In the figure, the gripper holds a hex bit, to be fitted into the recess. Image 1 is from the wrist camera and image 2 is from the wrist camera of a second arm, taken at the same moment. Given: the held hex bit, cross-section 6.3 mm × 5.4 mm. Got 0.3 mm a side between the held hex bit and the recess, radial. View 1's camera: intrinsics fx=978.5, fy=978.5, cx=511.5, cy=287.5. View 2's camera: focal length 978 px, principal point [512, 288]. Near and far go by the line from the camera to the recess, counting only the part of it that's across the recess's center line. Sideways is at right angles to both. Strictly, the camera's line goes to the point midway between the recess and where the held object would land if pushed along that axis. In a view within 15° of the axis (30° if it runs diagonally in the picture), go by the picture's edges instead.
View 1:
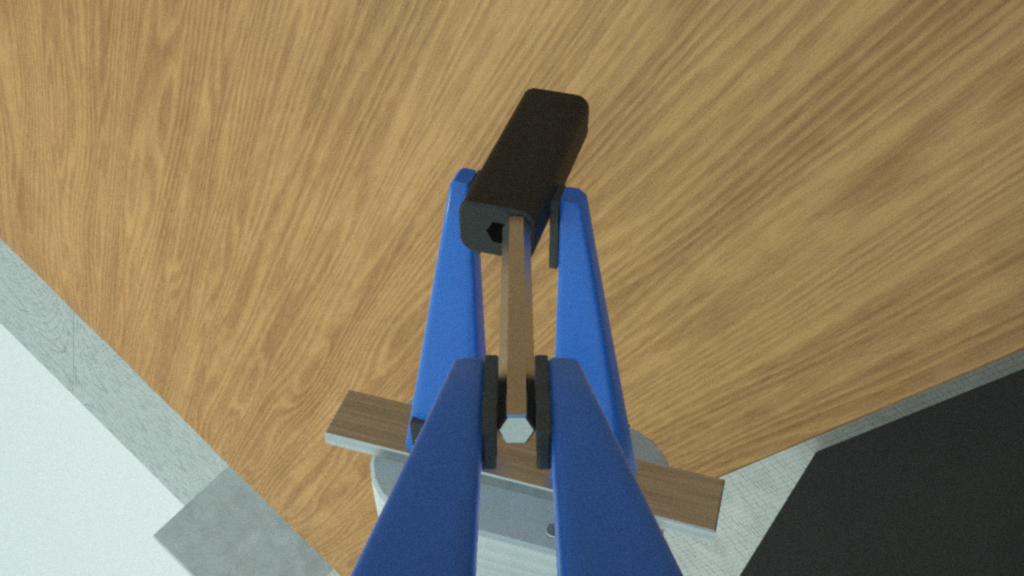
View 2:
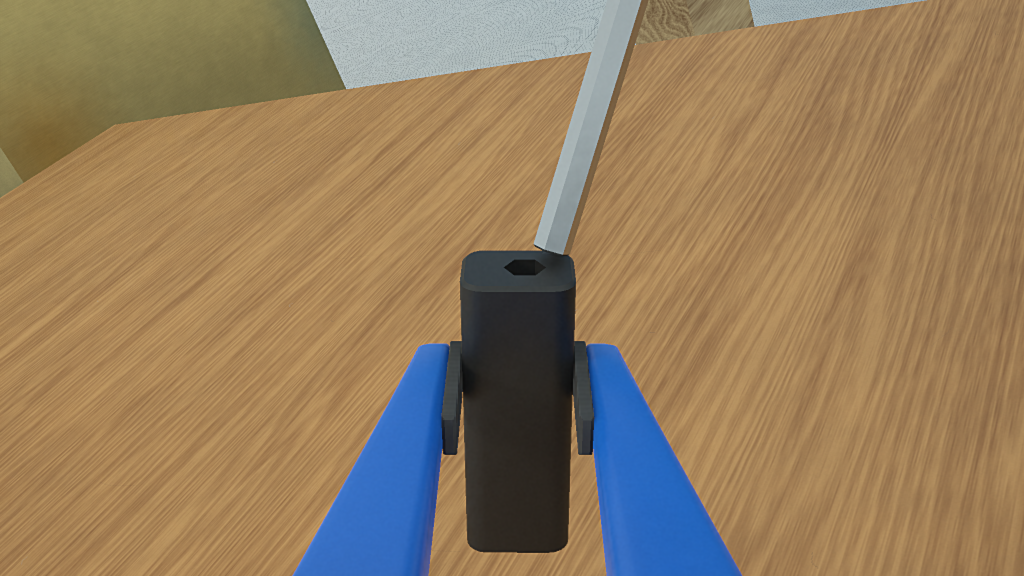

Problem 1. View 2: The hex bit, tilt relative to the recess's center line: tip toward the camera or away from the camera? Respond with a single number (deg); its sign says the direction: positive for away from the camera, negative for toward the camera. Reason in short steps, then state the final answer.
If it were straight, the hex bit would be seen about 66° from end-on
It's seen about 82° from end-on
Its rear end leans 82 - 66 = 16° away from the camera, so its tip points toward the camera
=> -16
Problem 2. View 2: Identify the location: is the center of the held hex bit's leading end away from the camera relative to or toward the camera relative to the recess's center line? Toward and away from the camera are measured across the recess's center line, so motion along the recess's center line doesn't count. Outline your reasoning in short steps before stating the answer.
View 2: tip at [551, 251], recess at [524, 267]
View 1: tip at [516, 226], recess at [500, 233]
Let g be the gap along the axis, d the offset away from view 2's camera, and s the offset to the right in view 2
s ≈ 4.2 mm
In view 2 it looks 2.6 mm out along the axis: 0.9 g + 0.43 d - 0.01 s = 2.6
In view 1 it looks -3.0 mm out along the axis: 0.68 g - 0.69 d - 0.25 s = -3.0
Solving: g = 1.1 mm, d = 3.9 mm
=> Away
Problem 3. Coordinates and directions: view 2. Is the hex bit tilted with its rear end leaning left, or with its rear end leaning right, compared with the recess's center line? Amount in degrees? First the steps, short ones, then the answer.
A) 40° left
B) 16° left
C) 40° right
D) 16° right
Tip at [551, 251]
30 mm back along its center line: [606, 71]
If it were straight, that would be at [554, 69]
The difference has a component of 53.9 px right
At about 6.49 px/mm, that's 53.9 / 6.49 = 8.3 mm
Its rear end leans asin(8.3 / 30) = 16° that way, so its tip points left
=> D
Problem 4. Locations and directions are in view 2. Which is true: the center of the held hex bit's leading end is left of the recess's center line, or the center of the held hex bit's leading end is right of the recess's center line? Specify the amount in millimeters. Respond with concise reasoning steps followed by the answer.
Tip at [551, 251], recess at [524, 267]
Gap along the axis ≈ 1.1 mm
Pushed straight in, it lands at [550, 257]
Its miss has a component of 26.1 px right
Scale that way ≈ 6.15 px/mm
Offset = 26.1 / 6.15 = 4.2 mm
=> Right, 4.2 mm
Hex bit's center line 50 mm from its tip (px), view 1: [516, 336]
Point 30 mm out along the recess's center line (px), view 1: [456, 319]
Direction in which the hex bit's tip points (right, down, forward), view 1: [0.00, -0.46, 0.89]
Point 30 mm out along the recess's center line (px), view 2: [525, 83]
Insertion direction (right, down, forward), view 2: [0.00, 0.90, 0.44]
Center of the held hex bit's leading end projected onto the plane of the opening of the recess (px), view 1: [517, 224]
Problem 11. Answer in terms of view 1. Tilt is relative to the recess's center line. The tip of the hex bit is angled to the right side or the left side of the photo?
It is angled to the left side.
